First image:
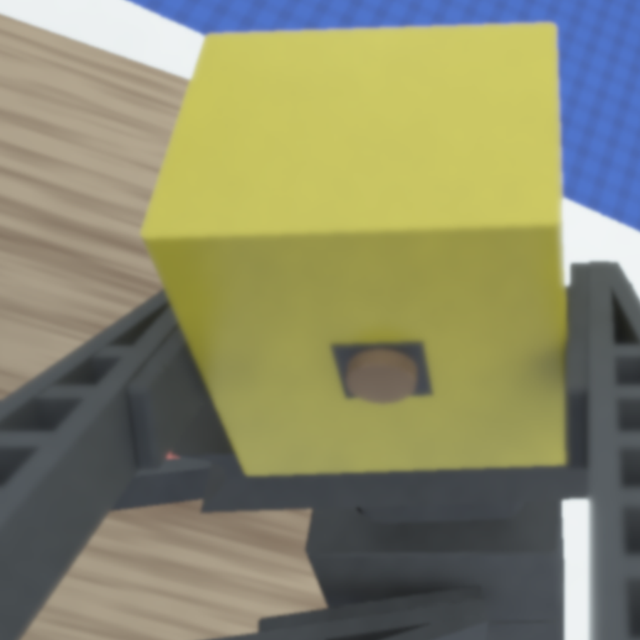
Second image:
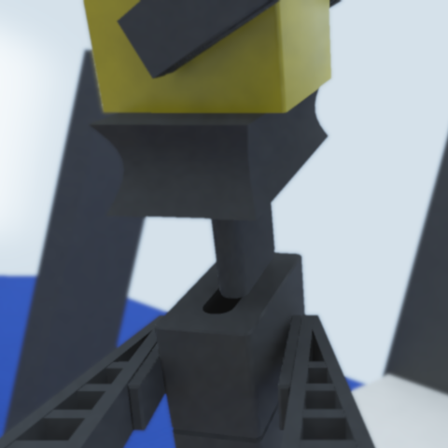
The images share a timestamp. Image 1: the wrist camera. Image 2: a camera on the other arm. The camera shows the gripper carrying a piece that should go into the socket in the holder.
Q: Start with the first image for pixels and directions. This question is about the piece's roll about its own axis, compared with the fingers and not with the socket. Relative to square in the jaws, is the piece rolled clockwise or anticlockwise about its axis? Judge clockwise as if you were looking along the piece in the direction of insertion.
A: anticlockwise
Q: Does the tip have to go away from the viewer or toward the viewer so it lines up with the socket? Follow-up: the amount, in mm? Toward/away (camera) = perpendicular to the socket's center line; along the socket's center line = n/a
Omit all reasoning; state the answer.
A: away, 3 mm
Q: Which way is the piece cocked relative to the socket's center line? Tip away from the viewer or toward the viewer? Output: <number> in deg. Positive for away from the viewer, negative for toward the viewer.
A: 0
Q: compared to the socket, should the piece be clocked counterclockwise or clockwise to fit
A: clockwise
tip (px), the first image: (444, 504)
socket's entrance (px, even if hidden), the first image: (436, 496)
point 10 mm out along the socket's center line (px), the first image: (429, 463)
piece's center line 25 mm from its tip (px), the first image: (425, 413)
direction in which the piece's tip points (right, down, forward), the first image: [0.02, 0.70, 0.71]
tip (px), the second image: (249, 272)
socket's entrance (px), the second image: (236, 285)
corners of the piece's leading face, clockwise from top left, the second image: (253, 250), (276, 251), (245, 298), (217, 297)
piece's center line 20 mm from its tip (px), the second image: (240, 180)
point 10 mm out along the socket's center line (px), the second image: (231, 241)
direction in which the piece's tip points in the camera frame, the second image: [0.03, 0.91, 0.42]
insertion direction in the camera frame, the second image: [0.03, 0.91, 0.42]
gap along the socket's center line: 2 mm
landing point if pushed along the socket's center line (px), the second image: (250, 283)
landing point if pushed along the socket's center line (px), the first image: (445, 512)
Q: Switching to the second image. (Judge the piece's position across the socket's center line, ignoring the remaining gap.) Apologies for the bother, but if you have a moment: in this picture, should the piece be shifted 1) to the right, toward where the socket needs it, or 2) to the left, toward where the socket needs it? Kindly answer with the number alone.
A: 2
